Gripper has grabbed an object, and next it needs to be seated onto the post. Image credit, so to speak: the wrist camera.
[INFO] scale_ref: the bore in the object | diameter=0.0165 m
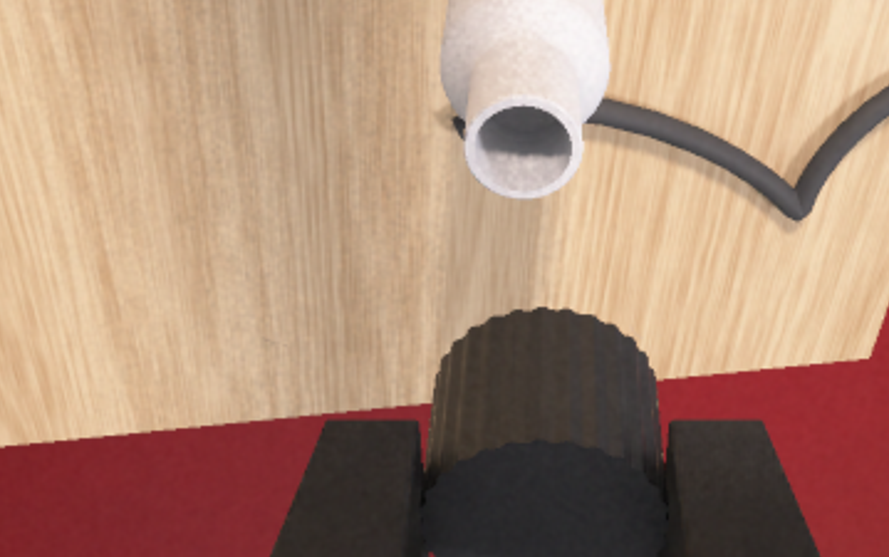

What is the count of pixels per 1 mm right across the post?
7.7
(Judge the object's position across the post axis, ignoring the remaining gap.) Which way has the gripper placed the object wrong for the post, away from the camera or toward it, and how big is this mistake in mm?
Toward the camera, 3 mm.
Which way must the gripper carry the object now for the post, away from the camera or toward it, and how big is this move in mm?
Away from the camera, 3 mm.
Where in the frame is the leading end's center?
(545,392)
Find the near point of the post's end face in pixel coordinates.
(523,95)
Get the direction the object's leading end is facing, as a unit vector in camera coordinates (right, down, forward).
[0.01, -0.61, 0.79]
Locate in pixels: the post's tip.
(523,149)
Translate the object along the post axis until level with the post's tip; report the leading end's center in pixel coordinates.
(543,127)
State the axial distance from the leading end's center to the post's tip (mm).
51 mm
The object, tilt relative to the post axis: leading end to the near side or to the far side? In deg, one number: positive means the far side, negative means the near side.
-2
